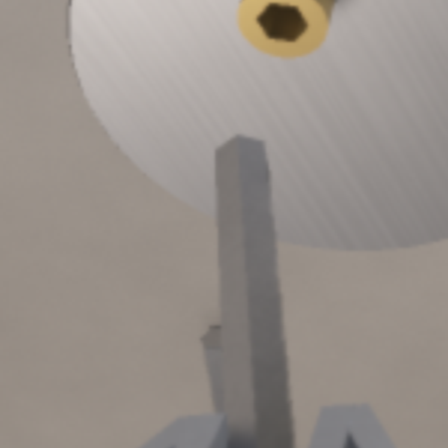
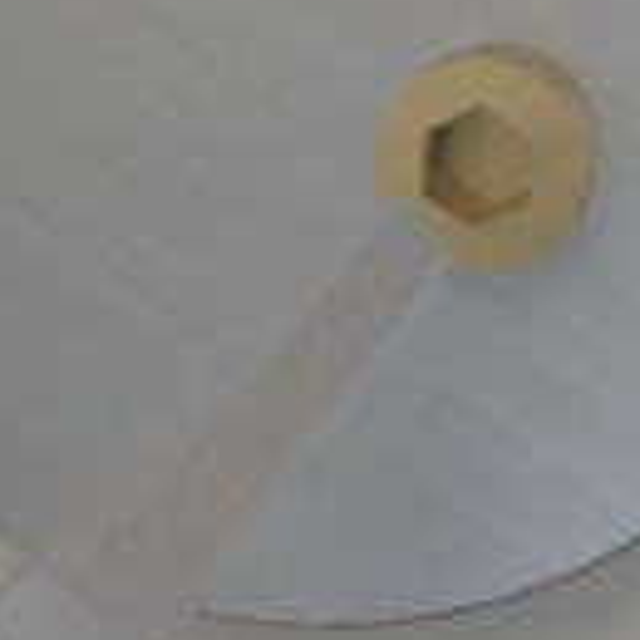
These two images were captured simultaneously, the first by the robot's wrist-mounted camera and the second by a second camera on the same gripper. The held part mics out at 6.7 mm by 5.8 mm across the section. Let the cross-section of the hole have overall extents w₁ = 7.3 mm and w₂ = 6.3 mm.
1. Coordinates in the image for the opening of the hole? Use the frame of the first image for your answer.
(282,22)
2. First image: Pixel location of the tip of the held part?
(241,154)
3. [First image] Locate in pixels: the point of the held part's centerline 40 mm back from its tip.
(259,422)
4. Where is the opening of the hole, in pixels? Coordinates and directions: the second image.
(477,166)
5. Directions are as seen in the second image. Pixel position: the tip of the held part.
(389,254)
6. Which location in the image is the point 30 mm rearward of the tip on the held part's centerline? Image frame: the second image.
(131,562)
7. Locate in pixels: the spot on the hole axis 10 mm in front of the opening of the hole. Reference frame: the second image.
(446,198)
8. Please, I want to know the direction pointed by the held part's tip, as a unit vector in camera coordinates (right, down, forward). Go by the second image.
[0.30, -0.21, 0.93]
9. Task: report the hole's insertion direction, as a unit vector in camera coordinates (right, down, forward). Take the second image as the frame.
[0.15, 0.02, 0.99]
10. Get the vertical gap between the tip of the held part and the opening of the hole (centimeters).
2.57 cm
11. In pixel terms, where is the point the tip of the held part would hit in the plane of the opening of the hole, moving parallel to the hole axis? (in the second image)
(479,165)
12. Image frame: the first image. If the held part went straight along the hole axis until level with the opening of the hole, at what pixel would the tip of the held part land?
(281,22)
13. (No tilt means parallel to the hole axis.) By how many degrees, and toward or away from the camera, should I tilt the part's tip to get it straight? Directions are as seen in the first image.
10 degrees, toward the camera.
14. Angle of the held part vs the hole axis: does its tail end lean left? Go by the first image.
no
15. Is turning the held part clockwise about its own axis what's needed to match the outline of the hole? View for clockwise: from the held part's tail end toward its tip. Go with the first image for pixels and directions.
no
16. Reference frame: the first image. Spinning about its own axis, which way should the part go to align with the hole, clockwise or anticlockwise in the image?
It should go anticlockwise.
